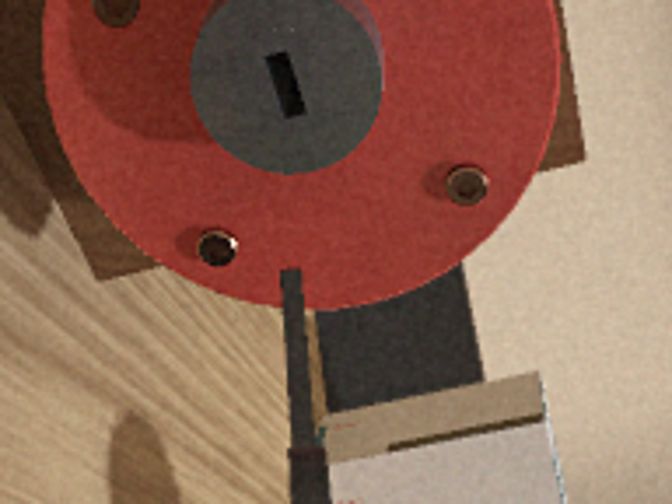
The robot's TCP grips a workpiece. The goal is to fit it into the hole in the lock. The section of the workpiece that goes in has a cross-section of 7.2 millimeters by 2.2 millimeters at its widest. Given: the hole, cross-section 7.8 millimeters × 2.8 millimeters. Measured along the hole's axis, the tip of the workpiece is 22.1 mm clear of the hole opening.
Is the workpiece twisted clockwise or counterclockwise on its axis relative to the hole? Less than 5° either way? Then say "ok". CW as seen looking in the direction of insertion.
clockwise
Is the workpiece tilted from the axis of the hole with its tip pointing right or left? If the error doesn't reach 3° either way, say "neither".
left
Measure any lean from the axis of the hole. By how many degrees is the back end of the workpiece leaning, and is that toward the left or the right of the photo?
8°, toward the right.
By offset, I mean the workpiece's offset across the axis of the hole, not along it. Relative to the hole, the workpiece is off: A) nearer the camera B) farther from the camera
B
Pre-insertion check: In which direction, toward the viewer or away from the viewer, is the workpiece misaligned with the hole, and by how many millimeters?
Away from the viewer, 11 mm
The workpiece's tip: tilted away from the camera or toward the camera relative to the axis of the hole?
toward
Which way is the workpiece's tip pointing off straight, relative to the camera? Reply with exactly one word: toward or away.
toward
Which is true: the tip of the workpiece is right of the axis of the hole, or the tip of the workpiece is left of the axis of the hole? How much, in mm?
right, 3 mm
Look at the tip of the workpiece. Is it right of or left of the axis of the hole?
right
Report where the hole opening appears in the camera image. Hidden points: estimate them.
(286, 85)
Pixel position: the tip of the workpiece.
(290, 275)
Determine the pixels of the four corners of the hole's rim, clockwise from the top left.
(264, 56), (287, 50), (307, 113), (285, 119)
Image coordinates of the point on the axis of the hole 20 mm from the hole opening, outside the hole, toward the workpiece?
(273, 165)
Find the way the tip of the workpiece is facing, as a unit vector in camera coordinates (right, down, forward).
[-0.08, -0.83, 0.55]
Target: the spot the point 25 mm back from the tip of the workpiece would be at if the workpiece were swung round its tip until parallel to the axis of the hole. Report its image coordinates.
(273, 420)
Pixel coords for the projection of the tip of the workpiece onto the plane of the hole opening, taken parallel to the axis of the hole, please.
(301, 179)
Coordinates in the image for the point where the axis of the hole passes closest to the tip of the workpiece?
(271, 175)
